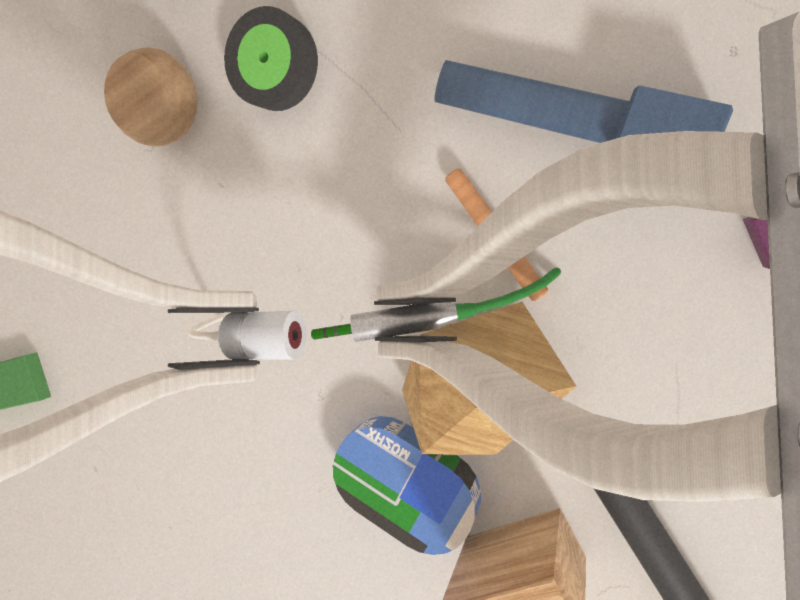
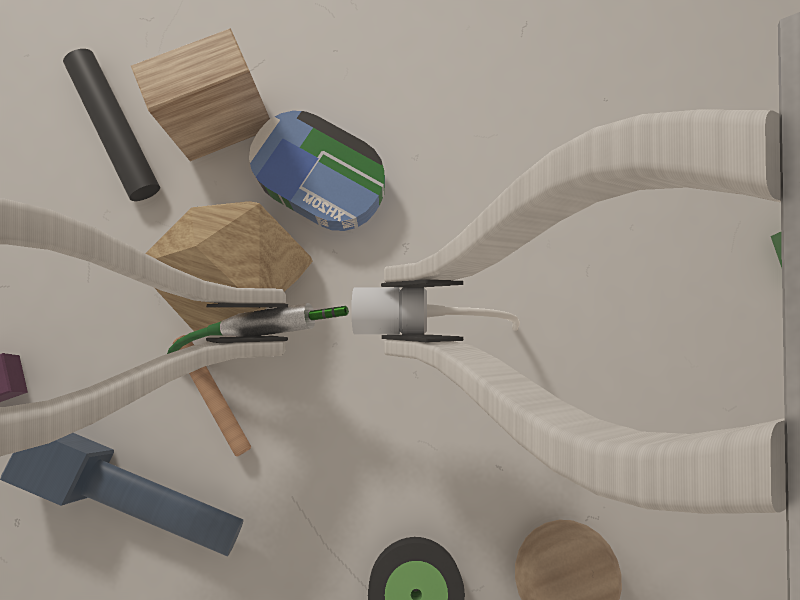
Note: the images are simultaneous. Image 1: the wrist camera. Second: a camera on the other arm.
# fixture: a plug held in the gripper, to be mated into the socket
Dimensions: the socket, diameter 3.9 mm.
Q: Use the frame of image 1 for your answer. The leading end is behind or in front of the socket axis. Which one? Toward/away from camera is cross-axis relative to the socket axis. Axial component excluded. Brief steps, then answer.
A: Image 1: leading end at (311, 334), socket at (295, 334)
Image 2: leading end at (347, 310), socket at (354, 310)
Let g be the gap along the axis, d the offset away from image 1's camera, and s the offset downward in image 1
s ≈ 0.0 mm
In image 1 it looks 5.4 mm out along the axis: 0.88 g + 0.48 d = 5.4
In image 2 it looks 2.3 mm out along the axis: 0.99 g - 0.12 d = 2.3
Solving: g = 3.0 mm, d = 5.7 mm
So: behind
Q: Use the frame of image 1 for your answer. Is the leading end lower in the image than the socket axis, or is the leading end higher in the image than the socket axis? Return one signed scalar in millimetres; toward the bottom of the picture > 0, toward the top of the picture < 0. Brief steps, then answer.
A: Leading end at (311, 334), socket at (295, 334)
Gap along the axis ≈ 3.0 mm
Pushed straight in, it lands at (303, 334)
Its miss has a component of 0.1 px toward the bottom of the picture
Scale that way ≈ 3.1 px/mm
Offset = 0.1 / 3.1 = 0.0 mm
So: 0.0
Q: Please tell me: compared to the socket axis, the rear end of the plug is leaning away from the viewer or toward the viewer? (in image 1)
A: away
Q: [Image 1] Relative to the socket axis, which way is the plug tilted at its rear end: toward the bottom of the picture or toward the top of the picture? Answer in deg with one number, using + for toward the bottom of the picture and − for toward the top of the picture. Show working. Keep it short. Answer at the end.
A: Leading end at (311, 334)
30 mm back along its center line: (402, 320)
If it were straight, that would be at (399, 333)
The difference has a component of 13.2 px toward the top of the picture
At about 3.17 px/mm, that's 13.2 / 3.17 = 4.2 mm
Its rear end leans asin(4.2 / 30) = 8° that way, so its leading end points toward the bottom of the picture
So: -8
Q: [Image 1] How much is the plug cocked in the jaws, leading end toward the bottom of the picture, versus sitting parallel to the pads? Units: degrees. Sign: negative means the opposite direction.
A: 8
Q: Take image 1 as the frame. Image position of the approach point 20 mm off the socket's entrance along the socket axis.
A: (353, 334)
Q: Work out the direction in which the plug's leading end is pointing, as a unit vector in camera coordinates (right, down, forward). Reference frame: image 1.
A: [-0.98, 0.16, 0.09]
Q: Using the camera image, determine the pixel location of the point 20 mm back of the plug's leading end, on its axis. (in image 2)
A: (294, 318)
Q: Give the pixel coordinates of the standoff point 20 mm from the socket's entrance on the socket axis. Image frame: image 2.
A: (294, 311)
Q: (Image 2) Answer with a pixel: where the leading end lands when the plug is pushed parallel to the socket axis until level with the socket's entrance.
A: (356, 310)
